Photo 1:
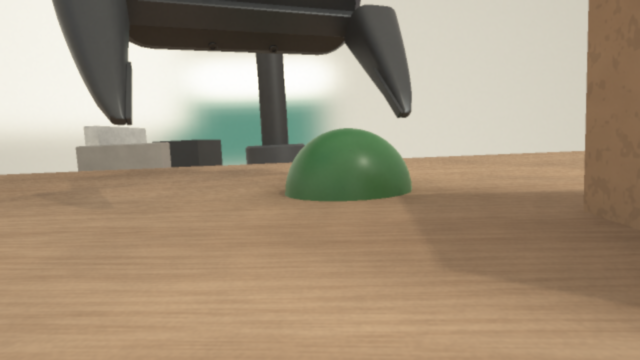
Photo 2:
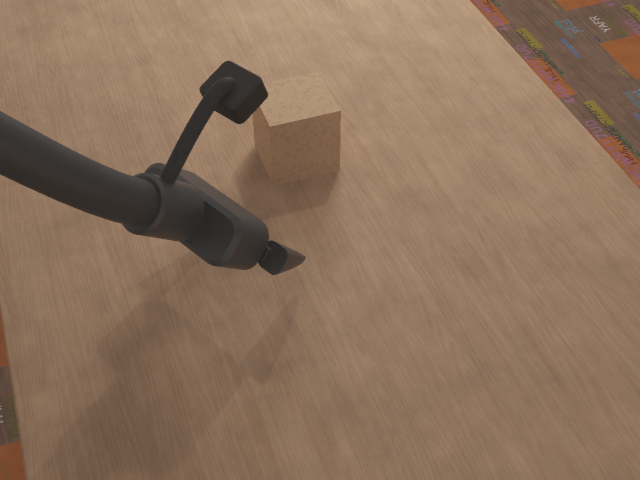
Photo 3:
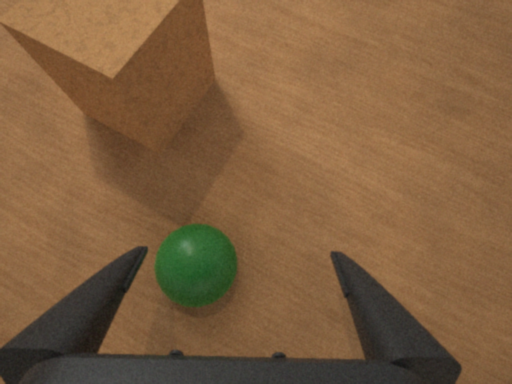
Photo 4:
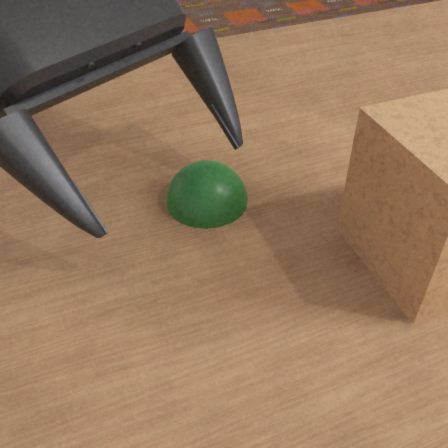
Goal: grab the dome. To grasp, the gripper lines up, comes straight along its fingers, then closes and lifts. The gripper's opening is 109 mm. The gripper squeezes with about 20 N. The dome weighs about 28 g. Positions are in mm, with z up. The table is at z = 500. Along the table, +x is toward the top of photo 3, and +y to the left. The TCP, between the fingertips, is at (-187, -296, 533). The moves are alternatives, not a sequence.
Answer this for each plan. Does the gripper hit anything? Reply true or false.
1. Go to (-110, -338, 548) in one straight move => false
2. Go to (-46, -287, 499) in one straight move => true
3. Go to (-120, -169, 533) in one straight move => false
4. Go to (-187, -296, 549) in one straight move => false
